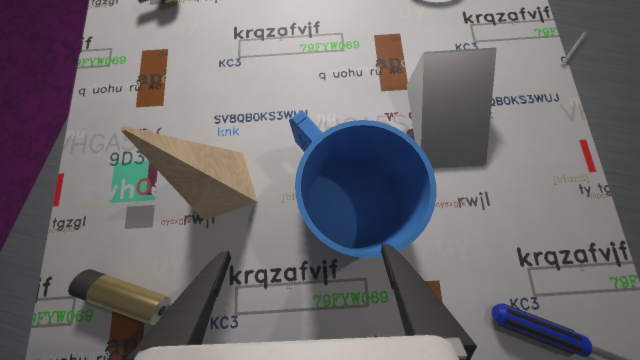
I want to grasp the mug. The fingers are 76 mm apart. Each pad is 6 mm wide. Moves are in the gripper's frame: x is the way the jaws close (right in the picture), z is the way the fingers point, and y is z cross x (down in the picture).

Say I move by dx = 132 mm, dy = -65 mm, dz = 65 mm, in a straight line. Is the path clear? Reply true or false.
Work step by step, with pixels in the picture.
Path of the gripper's tip: [305, 250] to [528, 76]
Height above the table: 93 mm to 93 mm
Nothing is in the way.
Answer: true

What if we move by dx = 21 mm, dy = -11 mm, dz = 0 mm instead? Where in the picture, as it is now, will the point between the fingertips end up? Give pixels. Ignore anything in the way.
[348, 232]

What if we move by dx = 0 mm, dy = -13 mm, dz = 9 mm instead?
[304, 219]

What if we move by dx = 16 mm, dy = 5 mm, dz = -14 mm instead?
[340, 279]

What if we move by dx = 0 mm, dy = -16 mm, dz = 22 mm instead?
[304, 199]

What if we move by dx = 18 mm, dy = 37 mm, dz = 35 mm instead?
[337, 249]

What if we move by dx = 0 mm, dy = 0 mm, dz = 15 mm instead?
[306, 229]

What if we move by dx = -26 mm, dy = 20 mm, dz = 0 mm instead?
[259, 279]

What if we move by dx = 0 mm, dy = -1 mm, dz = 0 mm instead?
[305, 249]
